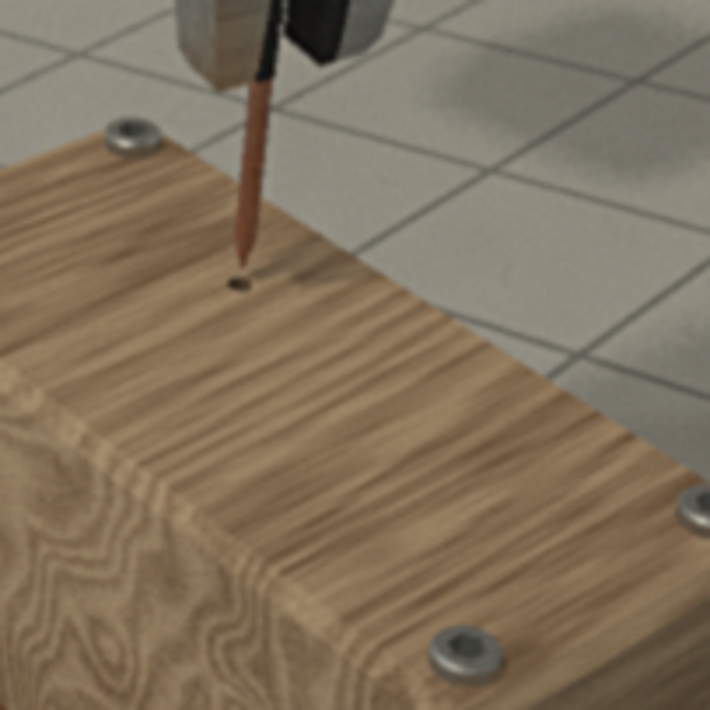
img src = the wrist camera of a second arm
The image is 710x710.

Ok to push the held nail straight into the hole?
Yes. It's lined up and straight, so guide it straight in.
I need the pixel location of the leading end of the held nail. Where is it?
x=242, y=267
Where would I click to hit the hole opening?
x=241, y=283
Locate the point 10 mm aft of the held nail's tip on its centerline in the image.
x=252, y=170
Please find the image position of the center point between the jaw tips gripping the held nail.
x=278, y=60
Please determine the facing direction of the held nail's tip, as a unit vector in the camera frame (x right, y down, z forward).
[-0.05, 0.73, 0.68]
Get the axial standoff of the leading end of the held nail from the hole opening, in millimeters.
2 mm
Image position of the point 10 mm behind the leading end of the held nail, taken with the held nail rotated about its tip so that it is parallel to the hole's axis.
x=252, y=170
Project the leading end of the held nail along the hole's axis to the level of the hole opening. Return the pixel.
x=240, y=283
